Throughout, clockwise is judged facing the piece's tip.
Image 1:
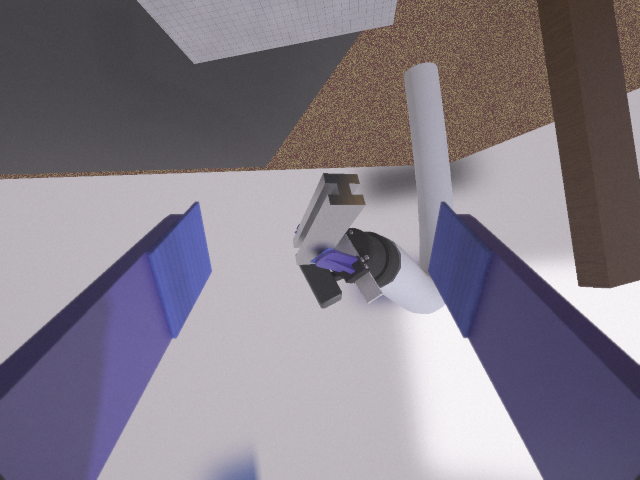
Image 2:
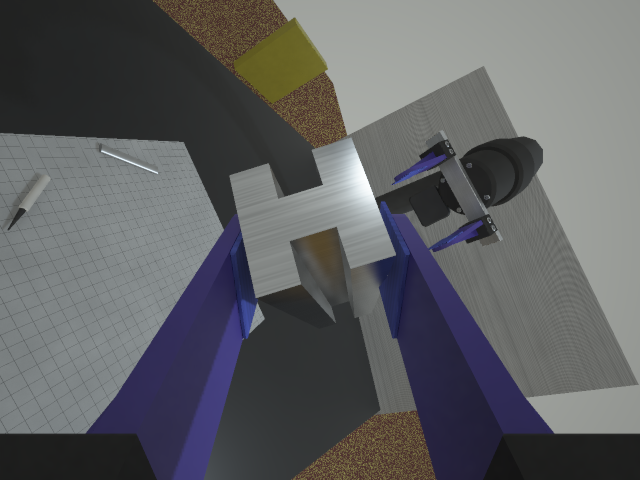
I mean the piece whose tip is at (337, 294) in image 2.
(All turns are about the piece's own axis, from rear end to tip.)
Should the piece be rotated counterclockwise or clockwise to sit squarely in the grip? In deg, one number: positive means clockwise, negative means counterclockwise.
-16

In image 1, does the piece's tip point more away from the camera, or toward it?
Toward

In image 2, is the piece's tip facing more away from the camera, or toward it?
Away
